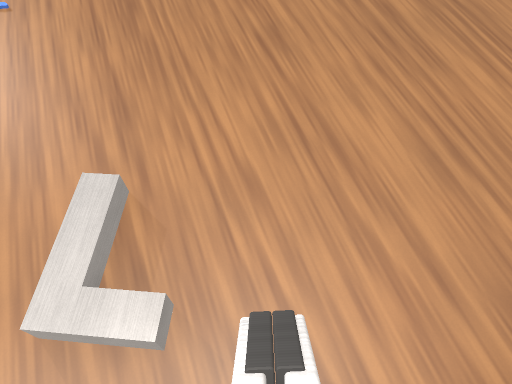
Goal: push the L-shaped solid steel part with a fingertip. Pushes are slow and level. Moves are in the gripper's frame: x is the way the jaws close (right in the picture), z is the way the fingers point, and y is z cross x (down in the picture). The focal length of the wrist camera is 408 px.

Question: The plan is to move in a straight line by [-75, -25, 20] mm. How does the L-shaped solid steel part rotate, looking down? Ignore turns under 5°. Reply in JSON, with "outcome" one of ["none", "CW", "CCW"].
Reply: {"outcome": "none"}

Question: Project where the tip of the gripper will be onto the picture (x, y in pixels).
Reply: [94, 266]

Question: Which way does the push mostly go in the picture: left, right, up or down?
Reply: left

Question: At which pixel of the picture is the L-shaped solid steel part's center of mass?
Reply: [94, 271]

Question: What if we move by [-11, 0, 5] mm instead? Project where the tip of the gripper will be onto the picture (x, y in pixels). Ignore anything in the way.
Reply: [245, 332]

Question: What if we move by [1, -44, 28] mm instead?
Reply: [269, 212]
